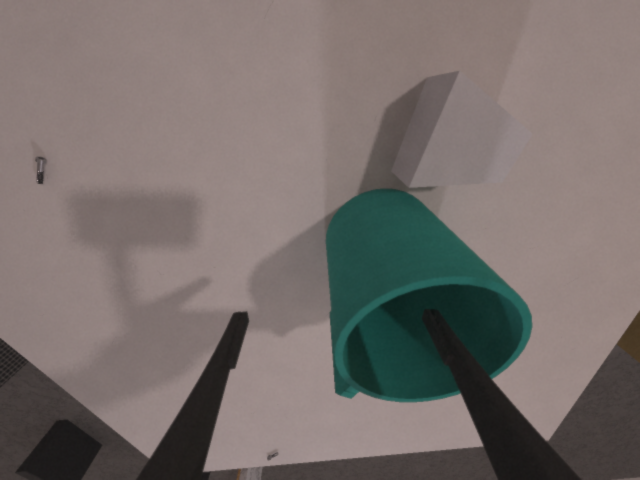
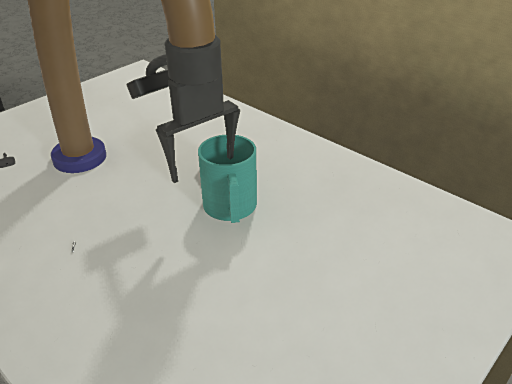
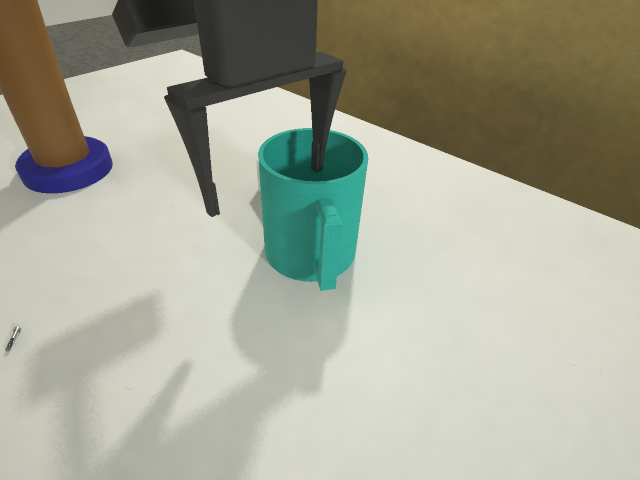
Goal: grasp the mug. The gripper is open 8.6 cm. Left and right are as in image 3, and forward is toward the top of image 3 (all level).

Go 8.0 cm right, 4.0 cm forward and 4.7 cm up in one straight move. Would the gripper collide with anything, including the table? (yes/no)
yes
